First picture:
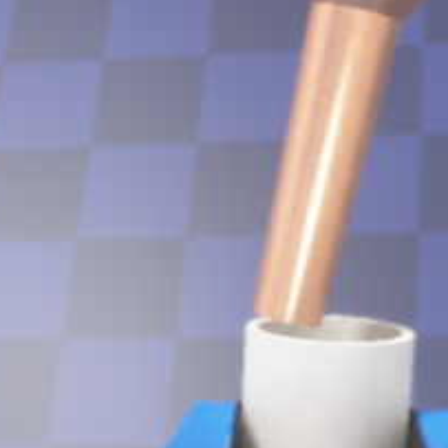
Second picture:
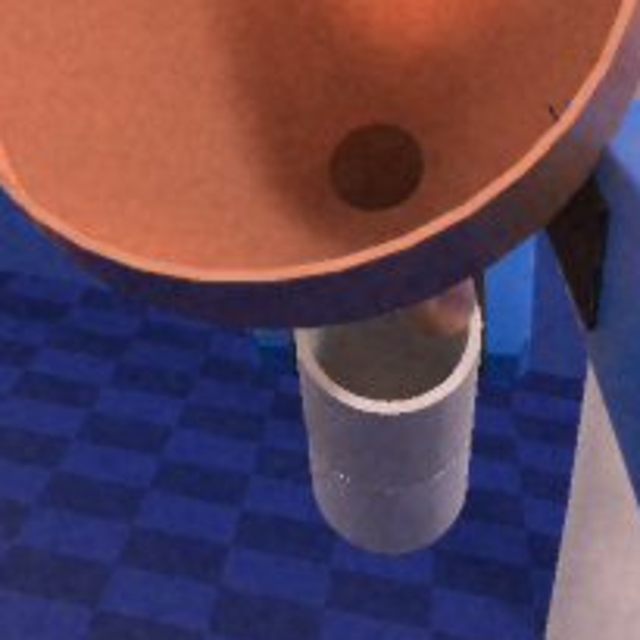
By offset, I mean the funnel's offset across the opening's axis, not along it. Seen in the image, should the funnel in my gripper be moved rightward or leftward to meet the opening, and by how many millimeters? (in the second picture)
Leftward, 5.4 mm
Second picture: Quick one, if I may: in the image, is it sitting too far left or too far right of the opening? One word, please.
right
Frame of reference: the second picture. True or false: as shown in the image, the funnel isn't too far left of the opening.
True
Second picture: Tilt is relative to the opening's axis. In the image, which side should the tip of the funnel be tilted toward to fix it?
Left
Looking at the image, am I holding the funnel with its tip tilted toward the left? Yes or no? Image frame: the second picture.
No
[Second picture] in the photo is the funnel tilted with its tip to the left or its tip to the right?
right
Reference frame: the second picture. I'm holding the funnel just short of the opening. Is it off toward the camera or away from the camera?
It's off away from the camera.
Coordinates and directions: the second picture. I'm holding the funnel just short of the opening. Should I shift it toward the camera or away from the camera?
I should shift it toward the camera.
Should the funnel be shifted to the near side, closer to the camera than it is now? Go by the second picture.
Yes
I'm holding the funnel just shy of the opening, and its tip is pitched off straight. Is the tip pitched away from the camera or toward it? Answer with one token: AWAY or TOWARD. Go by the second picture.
AWAY
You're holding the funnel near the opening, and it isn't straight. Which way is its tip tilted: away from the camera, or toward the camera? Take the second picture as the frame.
away
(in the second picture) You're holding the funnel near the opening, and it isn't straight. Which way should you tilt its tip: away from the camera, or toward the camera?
toward
